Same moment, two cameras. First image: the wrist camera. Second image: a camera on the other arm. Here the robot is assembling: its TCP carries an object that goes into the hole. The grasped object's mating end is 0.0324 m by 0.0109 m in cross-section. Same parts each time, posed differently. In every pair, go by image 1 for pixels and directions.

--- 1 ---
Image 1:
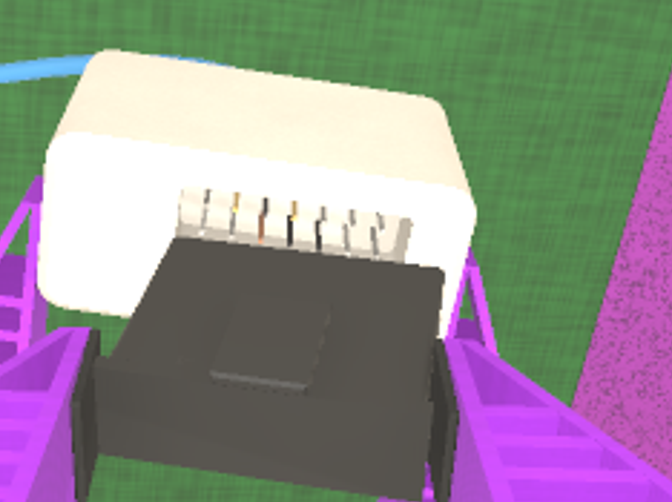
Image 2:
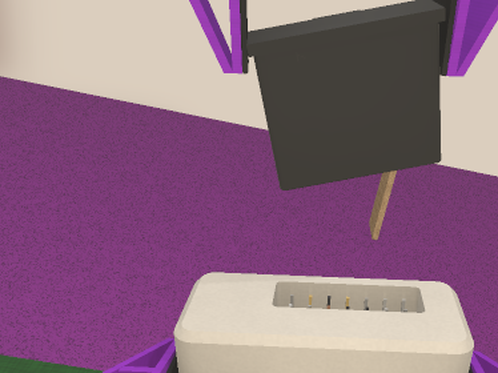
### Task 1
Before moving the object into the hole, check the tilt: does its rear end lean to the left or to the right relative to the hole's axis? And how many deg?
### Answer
10.8° left
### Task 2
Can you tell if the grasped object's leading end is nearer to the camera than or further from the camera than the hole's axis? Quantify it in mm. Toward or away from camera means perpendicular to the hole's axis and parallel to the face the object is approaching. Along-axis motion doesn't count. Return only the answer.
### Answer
6.4 mm nearer
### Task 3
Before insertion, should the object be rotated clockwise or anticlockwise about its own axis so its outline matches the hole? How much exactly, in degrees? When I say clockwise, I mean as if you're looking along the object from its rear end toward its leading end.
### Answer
7.3° clockwise
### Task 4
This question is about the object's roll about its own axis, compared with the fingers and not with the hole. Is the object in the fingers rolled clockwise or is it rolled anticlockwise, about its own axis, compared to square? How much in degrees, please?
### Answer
0.4° anticlockwise
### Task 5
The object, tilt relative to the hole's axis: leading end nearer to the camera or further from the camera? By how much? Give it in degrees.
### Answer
4.0° nearer
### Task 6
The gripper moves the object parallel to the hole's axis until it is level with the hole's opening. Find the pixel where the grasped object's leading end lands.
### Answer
[302, 195]
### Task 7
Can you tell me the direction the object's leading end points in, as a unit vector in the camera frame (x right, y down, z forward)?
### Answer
[0.21, -0.52, 0.83]

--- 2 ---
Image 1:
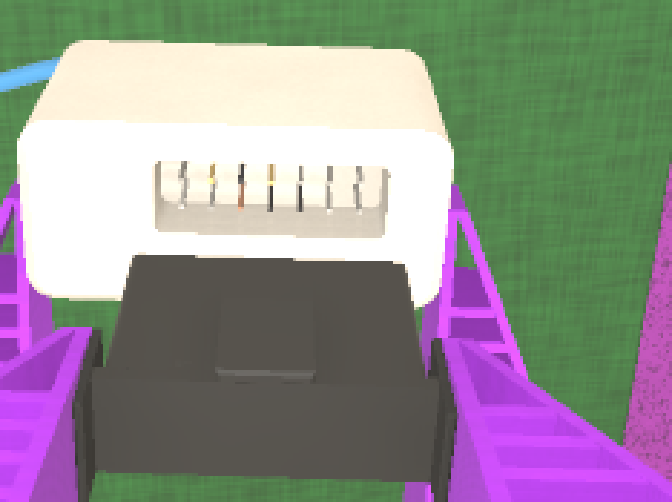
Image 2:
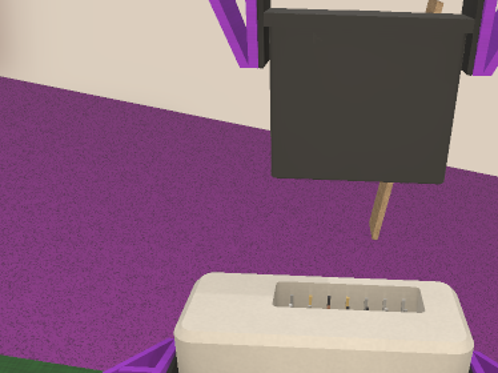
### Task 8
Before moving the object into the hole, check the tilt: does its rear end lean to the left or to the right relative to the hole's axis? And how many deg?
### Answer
0.0°
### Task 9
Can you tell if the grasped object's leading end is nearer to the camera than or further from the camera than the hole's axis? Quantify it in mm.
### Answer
0.0 mm
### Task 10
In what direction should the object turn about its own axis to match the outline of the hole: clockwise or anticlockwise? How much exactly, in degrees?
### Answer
0.0°
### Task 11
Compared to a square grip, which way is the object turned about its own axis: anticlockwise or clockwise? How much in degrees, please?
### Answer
0.0°
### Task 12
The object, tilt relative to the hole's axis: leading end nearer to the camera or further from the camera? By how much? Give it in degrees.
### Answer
0.0°
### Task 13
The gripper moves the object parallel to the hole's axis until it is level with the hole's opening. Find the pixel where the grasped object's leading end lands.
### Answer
[270, 200]
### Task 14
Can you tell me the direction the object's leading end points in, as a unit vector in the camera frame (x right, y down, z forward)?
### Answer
[0.02, -0.47, 0.88]

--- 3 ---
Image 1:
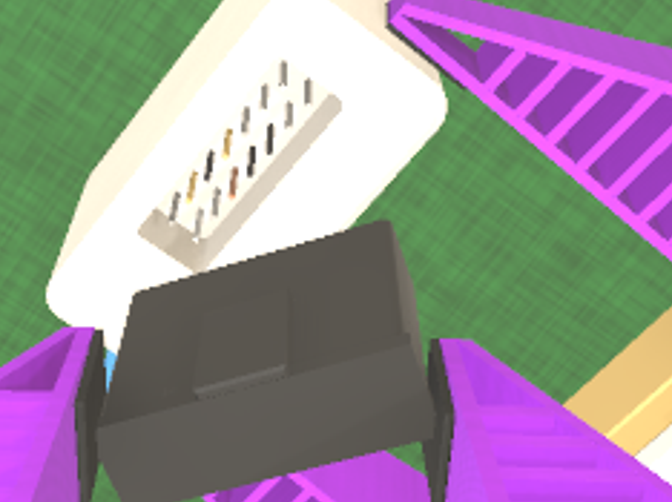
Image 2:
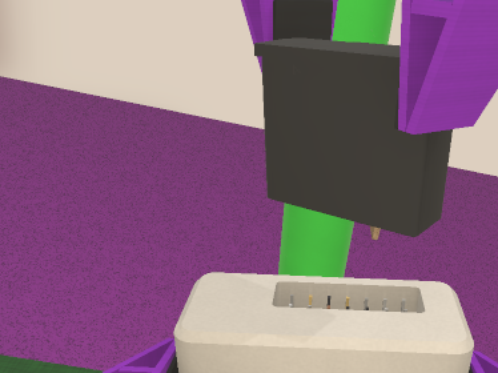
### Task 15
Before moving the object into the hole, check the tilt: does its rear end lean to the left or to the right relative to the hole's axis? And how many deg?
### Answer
0.7° left
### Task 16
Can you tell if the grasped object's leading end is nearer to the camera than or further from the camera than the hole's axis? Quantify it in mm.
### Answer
4.9 mm further
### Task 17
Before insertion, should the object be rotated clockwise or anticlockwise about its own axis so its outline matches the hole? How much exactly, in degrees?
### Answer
32.9° anticlockwise
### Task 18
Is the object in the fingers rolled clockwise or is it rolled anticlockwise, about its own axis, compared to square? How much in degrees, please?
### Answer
21.1° anticlockwise
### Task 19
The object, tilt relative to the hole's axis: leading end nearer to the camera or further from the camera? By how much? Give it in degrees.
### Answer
1.0° nearer
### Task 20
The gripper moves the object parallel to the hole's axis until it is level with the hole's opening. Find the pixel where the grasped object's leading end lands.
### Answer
[275, 206]
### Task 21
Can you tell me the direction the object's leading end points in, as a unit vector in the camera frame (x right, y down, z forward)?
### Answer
[0.05, -0.50, 0.86]

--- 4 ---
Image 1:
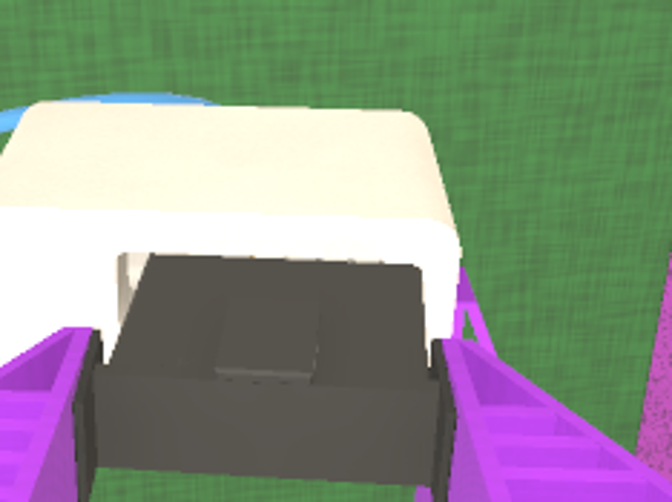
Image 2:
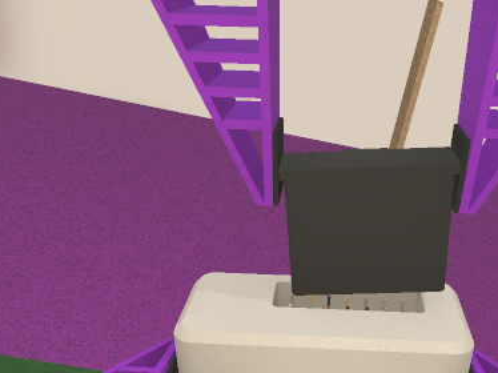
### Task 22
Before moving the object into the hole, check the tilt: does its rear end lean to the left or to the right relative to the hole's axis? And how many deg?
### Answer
4.0° left
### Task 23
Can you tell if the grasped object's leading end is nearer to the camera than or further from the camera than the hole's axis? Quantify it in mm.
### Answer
1.6 mm nearer
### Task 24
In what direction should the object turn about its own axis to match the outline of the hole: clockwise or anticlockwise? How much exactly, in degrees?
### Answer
1.1° clockwise
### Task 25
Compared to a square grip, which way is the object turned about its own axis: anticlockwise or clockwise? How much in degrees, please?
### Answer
1.1° anticlockwise
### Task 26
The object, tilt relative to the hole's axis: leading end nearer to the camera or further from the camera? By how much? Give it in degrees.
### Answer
0.1° further
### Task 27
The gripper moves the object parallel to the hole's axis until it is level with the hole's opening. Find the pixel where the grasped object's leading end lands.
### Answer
[283, 286]
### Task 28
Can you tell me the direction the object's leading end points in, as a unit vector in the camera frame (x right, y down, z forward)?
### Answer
[0.09, -0.46, 0.88]

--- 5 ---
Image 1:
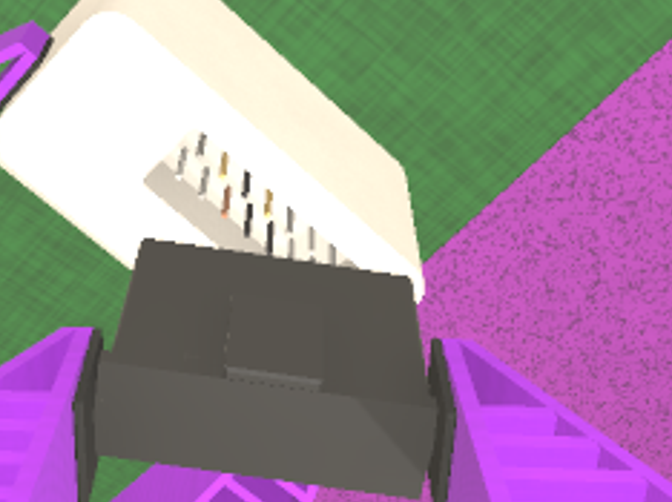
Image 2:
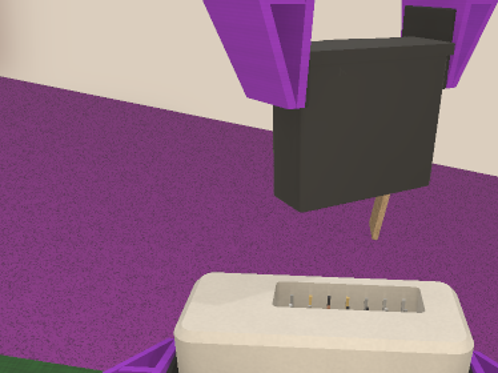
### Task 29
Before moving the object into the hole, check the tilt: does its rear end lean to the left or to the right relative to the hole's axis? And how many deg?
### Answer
0.0°
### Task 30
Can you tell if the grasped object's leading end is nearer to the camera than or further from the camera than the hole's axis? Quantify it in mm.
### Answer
3.0 mm nearer
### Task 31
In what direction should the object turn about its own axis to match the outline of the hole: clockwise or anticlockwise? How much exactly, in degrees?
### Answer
34.5° clockwise
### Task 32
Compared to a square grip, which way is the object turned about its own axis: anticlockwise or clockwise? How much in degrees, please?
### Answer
7.1° clockwise
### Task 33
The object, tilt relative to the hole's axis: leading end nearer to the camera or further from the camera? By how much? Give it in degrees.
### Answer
0.0°
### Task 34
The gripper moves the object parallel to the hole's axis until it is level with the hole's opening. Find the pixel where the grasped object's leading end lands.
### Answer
[275, 211]
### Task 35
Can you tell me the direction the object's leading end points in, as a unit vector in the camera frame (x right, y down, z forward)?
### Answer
[0.04, -0.48, 0.87]
